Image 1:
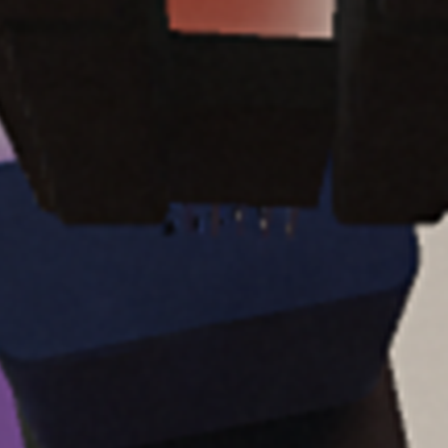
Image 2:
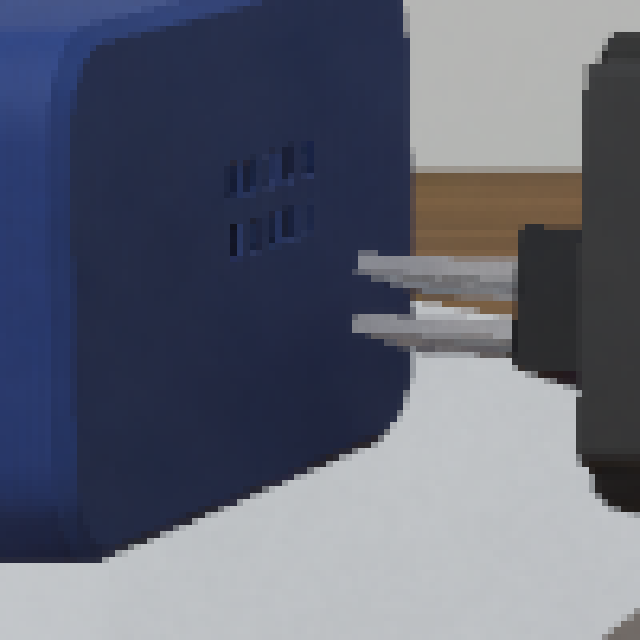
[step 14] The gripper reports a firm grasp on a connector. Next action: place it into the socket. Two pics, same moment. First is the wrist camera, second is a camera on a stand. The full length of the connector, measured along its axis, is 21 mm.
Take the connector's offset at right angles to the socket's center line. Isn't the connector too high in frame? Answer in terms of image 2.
No

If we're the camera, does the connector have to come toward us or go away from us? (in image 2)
toward us

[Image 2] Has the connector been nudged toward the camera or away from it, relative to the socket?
Away from it
